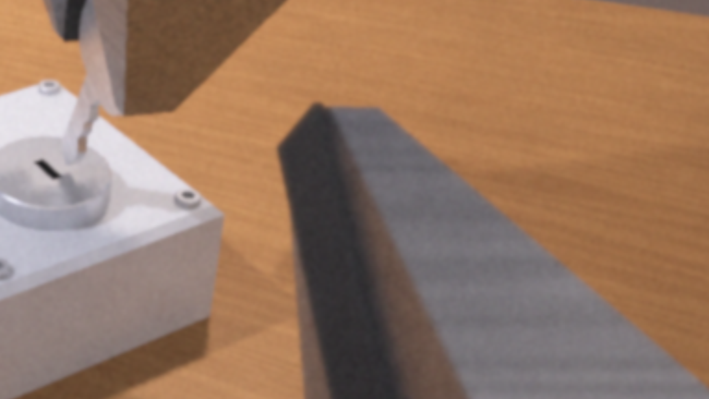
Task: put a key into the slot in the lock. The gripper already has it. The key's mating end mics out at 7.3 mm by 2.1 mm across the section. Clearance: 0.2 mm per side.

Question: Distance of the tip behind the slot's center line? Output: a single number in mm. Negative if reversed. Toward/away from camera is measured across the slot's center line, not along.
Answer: -1
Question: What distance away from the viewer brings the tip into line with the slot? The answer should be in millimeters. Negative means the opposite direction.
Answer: 1
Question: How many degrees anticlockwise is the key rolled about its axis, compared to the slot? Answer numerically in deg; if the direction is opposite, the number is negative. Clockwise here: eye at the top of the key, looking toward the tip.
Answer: -13
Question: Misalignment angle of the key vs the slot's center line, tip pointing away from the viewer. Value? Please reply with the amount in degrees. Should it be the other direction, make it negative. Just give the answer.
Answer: 17
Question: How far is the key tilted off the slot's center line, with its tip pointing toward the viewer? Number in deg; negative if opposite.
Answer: -17
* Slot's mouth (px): (47, 169)
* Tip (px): (68, 161)
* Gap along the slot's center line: 3 mm
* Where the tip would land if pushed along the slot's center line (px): (68, 172)
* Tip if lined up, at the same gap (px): (48, 157)
